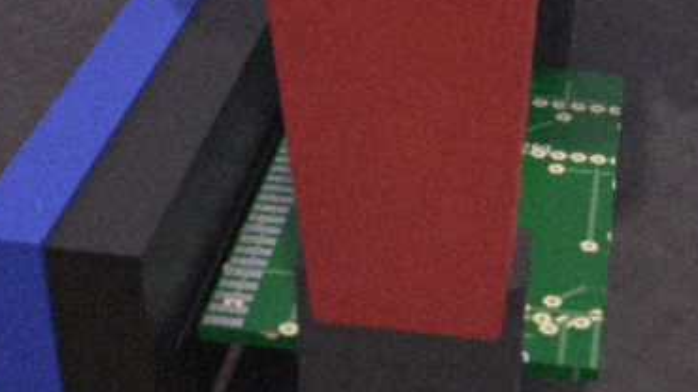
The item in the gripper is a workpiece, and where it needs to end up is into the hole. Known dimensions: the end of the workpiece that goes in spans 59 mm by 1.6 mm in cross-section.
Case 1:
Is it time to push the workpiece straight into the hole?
Yes. It's lined up and straight, so guide it straight in.
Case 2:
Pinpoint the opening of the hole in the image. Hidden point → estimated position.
(252, 172)
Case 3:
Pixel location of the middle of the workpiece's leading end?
(269, 172)
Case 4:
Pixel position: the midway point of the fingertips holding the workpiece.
(458, 231)
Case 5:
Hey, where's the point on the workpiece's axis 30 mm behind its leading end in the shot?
(546, 200)
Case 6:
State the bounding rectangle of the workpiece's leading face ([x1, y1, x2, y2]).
[199, 49, 321, 333]
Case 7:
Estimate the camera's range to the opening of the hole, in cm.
16.9 cm
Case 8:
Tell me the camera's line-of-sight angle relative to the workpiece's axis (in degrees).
78°
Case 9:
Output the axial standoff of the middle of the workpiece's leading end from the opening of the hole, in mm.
2 mm
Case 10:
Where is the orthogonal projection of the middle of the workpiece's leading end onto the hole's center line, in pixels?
(269, 174)
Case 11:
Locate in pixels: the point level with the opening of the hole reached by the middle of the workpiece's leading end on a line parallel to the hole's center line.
(252, 170)
